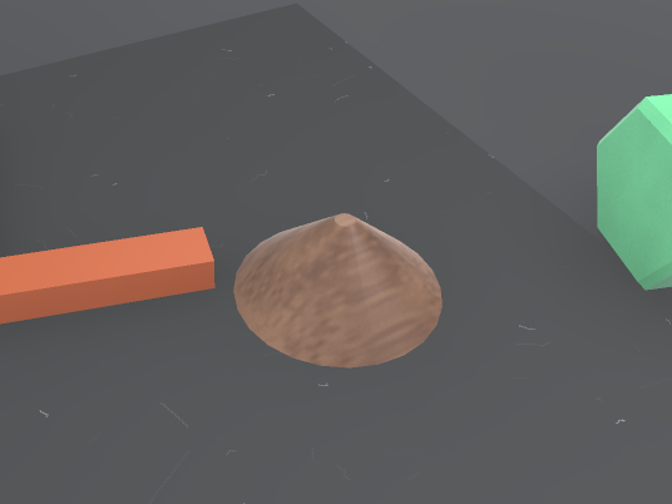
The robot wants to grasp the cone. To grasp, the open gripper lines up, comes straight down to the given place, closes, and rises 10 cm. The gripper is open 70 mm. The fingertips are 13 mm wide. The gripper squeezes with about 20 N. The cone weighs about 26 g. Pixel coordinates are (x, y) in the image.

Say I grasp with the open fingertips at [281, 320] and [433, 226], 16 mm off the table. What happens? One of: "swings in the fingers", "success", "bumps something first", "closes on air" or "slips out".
slips out
